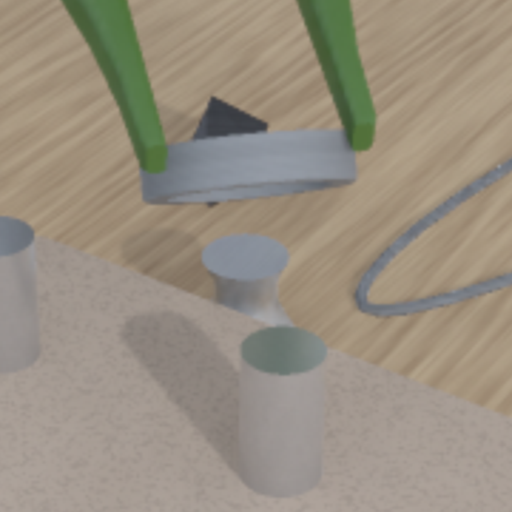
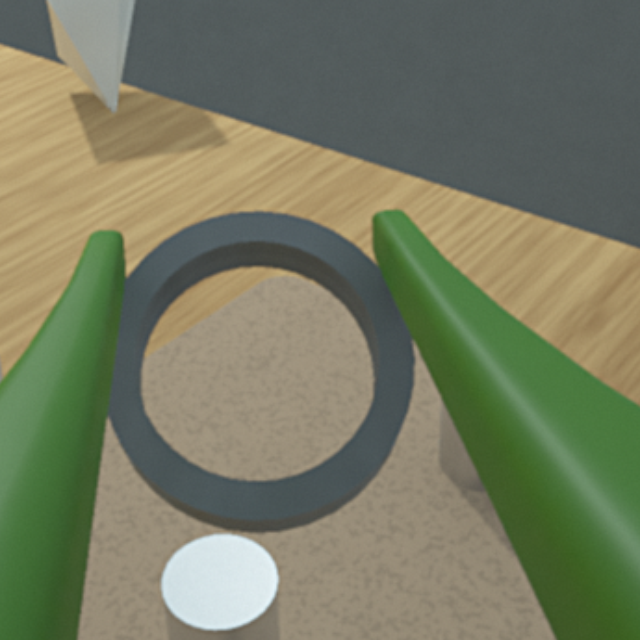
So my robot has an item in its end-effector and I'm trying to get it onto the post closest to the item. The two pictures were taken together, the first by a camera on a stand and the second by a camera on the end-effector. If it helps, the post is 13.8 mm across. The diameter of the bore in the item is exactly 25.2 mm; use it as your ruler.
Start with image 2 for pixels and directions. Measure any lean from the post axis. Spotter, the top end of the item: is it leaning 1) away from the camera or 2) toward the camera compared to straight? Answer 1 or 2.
2

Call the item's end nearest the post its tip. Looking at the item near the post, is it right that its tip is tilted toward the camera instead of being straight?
No

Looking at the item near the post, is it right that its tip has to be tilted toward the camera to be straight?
Yes

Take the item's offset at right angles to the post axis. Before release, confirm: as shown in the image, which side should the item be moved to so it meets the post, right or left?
Left

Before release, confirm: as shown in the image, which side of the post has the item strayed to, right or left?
Right

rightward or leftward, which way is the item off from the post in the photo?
rightward
